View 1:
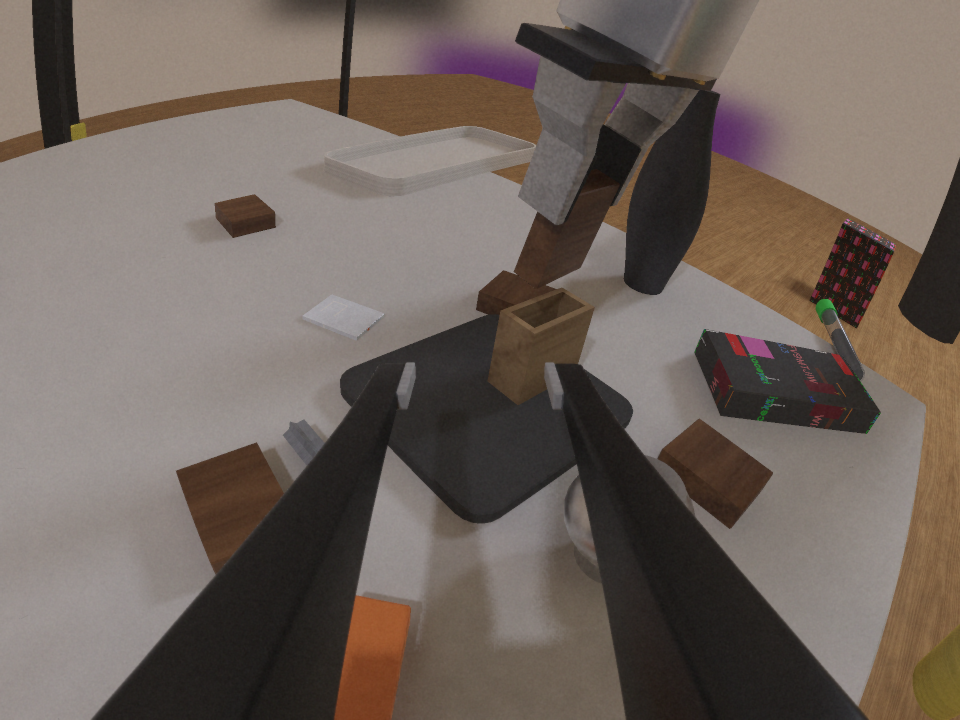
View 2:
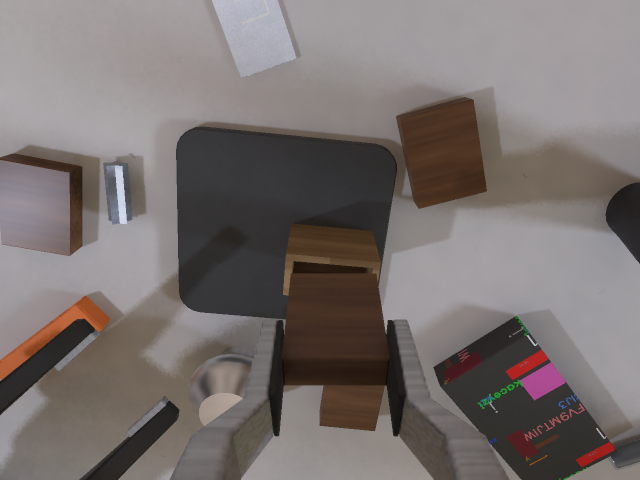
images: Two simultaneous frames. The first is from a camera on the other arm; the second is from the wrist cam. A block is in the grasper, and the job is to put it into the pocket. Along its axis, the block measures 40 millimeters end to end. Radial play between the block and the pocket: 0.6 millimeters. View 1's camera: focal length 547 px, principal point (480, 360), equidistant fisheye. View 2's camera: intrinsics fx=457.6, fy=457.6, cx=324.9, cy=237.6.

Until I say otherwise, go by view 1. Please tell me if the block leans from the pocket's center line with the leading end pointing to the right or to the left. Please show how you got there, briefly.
Leading end at (548, 270)
30 mm back along its center line: (577, 203)
If it were straight, that would be at (564, 196)
The difference has a component of 14.2 px to the right
At about 2.85 px/mm, that's 14.2 / 2.85 = 5.0 mm
Its rear end leans asin(5.0 / 30) = 10° that way, so its leading end points to the left
Final answer: Left
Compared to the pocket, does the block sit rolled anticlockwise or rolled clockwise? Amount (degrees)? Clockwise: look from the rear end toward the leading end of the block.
Anticlockwise, 6 degrees
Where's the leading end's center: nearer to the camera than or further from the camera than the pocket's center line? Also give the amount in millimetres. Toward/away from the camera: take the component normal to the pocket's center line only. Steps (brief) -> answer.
View 1: leading end at (548, 270), pocket at (549, 308)
View 2: leading end at (333, 285), pocket at (331, 278)
Let g be the gap along the axis, d the offset away from view 1's camera, and s the offset to the right in view 1
s ≈ -3.8 mm
In view 1 it looks 14.0 mm out along the axis: 0.87 g + 0.5 d + 0.01 s = 14.0
In view 2 it looks 0.7 mm across the axis (right is positive): 0.89 d + 0.46 s = 0.7
Solving: g = 14.6 mm, d = 2.8 mm
Final answer: Further, 2.8 mm
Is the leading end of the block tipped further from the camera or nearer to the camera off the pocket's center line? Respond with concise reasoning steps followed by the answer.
If it were straight, the block would be seen about 64° from end-on
It's seen about 59° from end-on
Its rear end leans 64 - 59 = 5° nearer to the camera, so its leading end points further from the camera
Final answer: Further
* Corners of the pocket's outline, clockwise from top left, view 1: (510, 312), (562, 291), (585, 305), (534, 327)
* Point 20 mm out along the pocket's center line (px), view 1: (560, 263)
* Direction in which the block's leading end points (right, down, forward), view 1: [-0.27, 0.68, 0.68]
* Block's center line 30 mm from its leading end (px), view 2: (334, 348)
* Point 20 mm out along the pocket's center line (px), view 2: (332, 304)
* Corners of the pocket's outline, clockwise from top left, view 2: (292, 260), (372, 268), (368, 296), (290, 289)
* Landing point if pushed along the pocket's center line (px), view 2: (332, 268)
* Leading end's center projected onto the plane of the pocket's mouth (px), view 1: (540, 303)
